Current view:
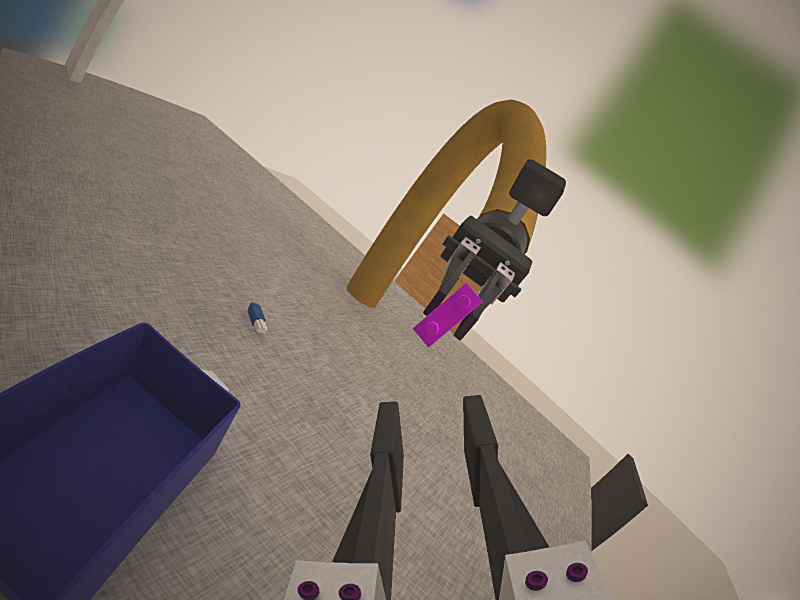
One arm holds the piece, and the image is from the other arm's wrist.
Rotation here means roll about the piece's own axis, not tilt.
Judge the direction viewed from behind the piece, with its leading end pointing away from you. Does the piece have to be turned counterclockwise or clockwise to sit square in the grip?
Clockwise

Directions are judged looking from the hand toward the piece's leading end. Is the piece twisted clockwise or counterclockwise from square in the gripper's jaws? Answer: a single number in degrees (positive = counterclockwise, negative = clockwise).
13

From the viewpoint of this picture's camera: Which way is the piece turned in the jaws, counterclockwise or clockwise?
Clockwise

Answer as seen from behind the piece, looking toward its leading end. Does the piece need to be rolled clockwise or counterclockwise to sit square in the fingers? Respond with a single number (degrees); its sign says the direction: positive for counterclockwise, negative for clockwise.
-13
